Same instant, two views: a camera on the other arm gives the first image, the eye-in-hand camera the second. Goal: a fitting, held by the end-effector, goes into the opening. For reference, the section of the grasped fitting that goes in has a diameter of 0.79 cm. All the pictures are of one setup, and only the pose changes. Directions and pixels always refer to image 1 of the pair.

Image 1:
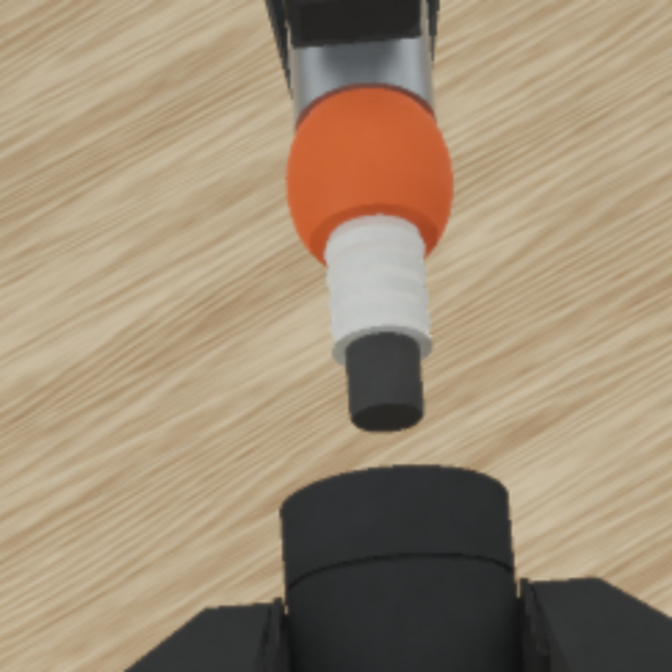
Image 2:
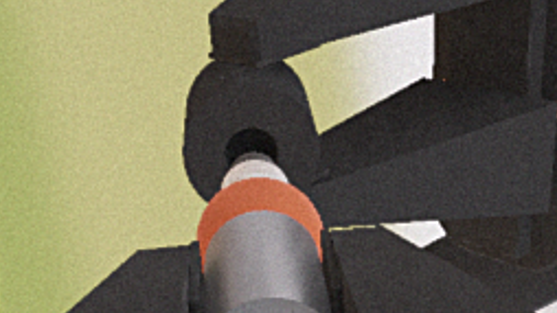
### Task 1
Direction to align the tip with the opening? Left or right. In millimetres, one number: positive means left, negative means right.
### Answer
0.0
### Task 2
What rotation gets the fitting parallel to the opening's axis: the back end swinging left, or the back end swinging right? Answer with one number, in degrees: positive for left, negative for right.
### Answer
0

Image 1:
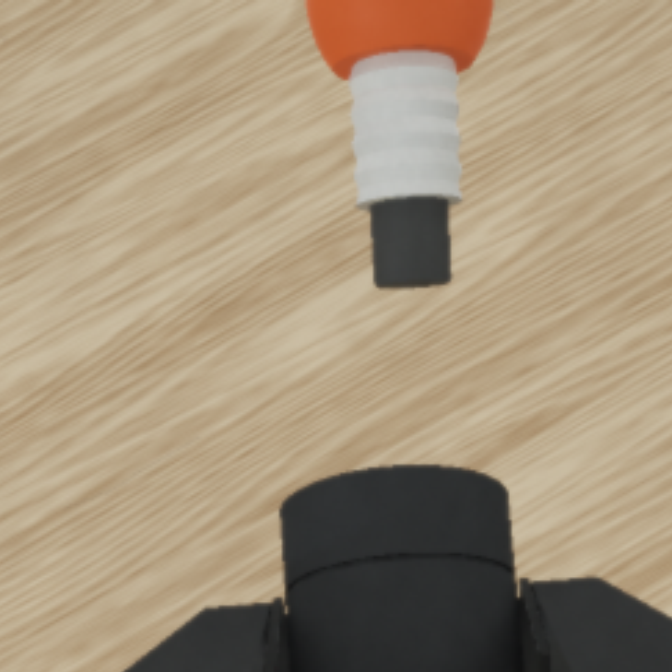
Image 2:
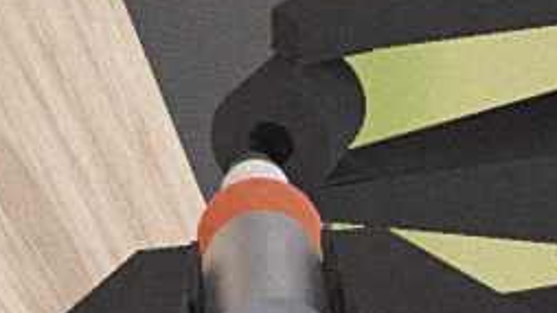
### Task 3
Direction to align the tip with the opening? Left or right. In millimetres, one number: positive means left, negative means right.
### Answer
3.7
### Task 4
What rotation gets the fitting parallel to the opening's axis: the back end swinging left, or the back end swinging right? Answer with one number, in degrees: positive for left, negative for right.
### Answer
2
